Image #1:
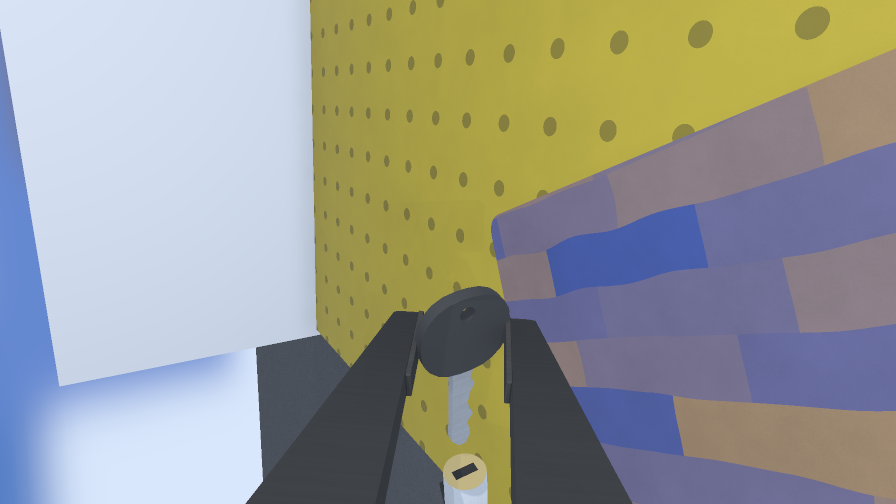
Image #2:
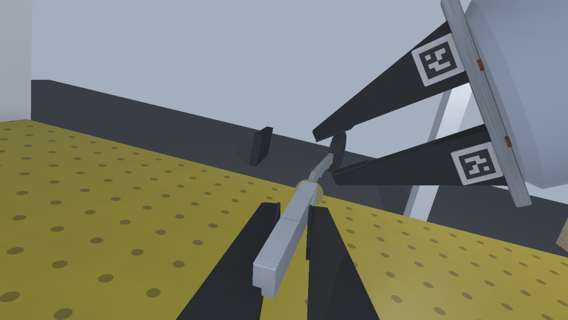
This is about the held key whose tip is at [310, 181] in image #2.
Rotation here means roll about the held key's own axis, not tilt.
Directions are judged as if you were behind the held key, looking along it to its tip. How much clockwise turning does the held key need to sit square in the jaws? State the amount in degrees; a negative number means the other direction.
+31.3

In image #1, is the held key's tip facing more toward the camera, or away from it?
Away
